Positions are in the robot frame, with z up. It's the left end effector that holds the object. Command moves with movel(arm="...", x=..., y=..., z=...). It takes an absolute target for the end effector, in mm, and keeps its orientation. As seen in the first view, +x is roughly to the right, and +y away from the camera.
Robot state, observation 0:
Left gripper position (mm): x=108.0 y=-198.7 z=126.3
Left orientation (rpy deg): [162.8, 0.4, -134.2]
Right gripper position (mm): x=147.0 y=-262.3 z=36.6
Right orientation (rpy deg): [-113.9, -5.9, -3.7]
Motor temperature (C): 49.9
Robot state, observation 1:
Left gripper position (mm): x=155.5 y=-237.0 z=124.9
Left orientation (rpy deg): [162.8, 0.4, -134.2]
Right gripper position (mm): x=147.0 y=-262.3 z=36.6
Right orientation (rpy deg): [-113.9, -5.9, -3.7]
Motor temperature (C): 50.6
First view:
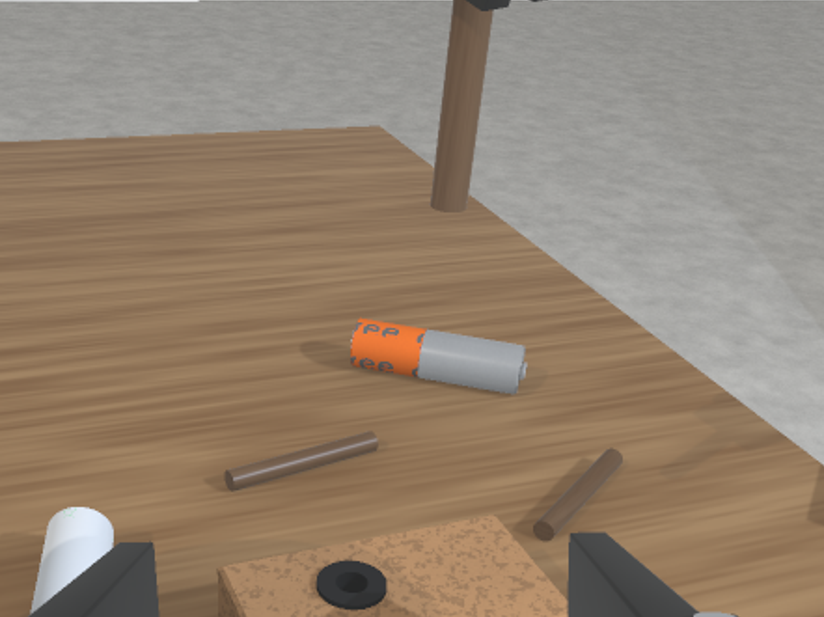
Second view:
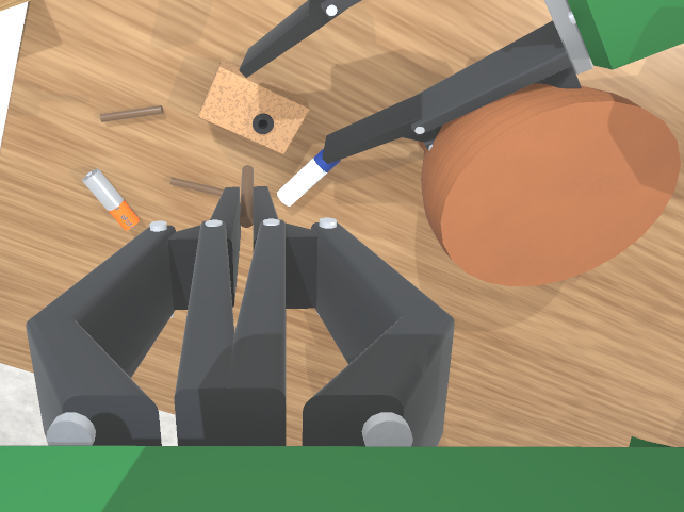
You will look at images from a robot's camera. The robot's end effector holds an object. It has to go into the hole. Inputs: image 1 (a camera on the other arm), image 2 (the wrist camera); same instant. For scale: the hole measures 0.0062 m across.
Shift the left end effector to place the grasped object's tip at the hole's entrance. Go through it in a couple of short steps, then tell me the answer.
Now at x=155.5 y=-237.0 z=124.9
Move by x=-9.8 y=-2.5 z=-70.9
x: 155.5 - 9.8 = 145.7
y: -237.0 - 2.5 = -239.5
z: 124.9 - 70.9 = 54.0
=> movel(arm="left", x=145.7, y=-239.5, z=54.0)
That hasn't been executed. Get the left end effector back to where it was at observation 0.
movel(arm="left", x=108.0, y=-198.7, z=126.3)
